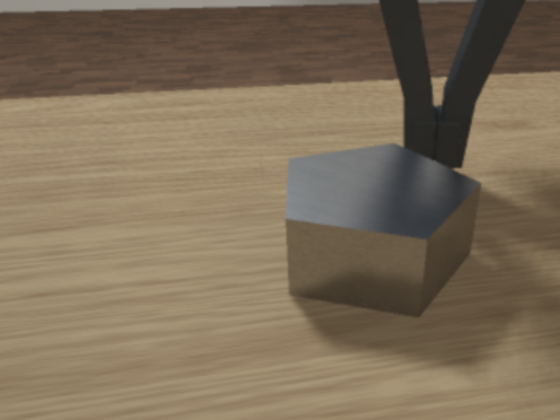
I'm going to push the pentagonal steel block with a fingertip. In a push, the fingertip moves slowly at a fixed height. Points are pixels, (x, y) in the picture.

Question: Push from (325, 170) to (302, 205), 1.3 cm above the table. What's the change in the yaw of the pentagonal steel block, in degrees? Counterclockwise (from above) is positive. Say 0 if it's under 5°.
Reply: 27
